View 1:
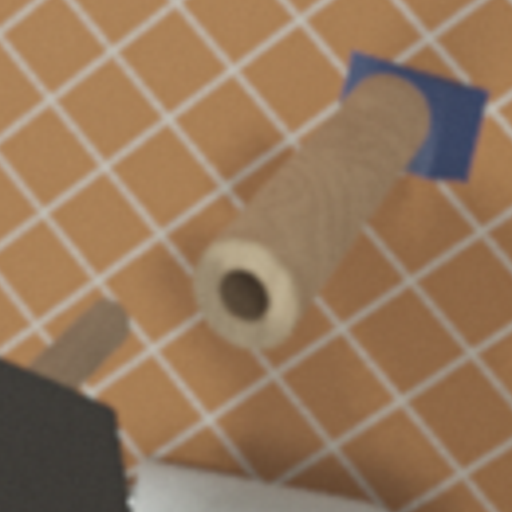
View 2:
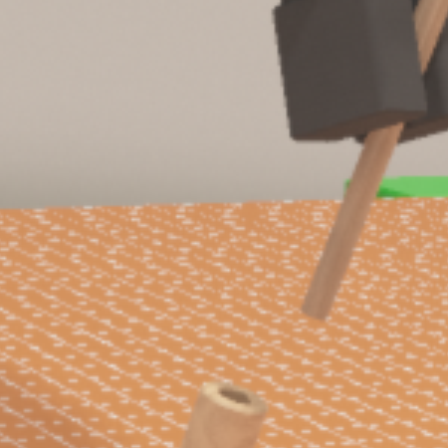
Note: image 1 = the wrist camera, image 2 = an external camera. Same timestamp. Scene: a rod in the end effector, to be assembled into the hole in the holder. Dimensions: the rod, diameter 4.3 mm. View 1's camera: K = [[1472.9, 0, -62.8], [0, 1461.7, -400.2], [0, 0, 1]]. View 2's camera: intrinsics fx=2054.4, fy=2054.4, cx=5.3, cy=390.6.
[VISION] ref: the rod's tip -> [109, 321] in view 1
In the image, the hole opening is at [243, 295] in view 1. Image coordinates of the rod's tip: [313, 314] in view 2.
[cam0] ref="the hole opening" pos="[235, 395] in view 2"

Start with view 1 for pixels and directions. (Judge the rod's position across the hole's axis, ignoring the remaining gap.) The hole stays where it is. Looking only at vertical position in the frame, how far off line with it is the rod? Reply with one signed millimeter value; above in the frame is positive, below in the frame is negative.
+2.8 mm

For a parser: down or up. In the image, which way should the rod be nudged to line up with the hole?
down

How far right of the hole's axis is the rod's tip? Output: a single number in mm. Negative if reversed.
-7.2

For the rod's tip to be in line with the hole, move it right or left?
right

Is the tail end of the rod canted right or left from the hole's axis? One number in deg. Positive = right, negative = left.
-1

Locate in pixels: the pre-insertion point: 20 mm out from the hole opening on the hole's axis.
[173, 383]

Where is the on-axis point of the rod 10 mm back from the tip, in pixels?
[62, 368]

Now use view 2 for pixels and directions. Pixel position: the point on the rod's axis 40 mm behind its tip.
[412, 61]

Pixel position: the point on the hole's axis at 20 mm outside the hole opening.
[276, 277]

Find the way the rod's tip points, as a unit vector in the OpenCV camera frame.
[-0.30, 0.89, 0.35]

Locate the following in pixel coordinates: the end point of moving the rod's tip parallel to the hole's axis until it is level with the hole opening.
[277, 417]

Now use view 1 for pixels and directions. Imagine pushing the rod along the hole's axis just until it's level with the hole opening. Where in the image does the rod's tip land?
[175, 253]

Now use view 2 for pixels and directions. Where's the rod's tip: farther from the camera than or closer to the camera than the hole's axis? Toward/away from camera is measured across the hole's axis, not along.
closer

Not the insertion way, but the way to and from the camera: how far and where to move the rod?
3.1 mm farther from the camera
